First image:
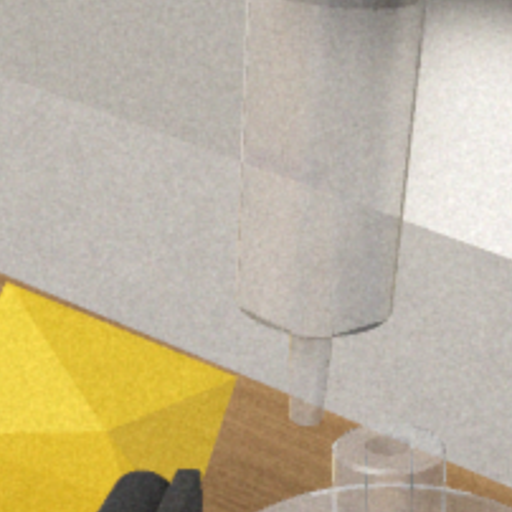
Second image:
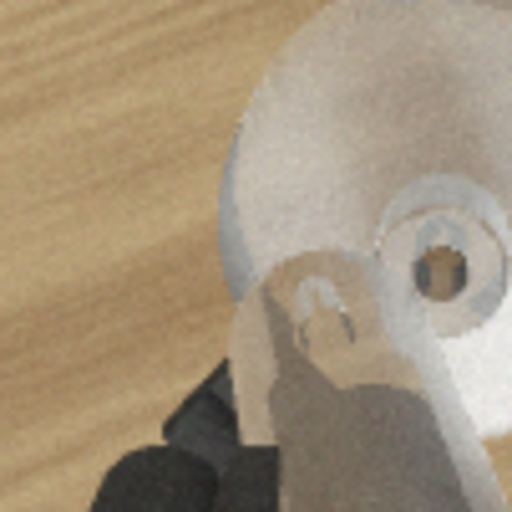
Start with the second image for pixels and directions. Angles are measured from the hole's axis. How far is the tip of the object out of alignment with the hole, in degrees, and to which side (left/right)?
8 degrees, left
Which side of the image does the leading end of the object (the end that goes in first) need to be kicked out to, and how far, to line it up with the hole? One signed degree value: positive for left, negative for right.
-8°
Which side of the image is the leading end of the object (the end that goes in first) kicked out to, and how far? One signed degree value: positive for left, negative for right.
8°
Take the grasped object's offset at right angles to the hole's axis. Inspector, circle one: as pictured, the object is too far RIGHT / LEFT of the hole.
Left
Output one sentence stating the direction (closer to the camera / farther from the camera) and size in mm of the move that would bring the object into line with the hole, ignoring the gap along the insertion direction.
Move it 3 mm closer to the camera.
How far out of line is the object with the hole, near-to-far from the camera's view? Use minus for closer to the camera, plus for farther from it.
+3 mm
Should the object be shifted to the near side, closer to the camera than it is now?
Yes
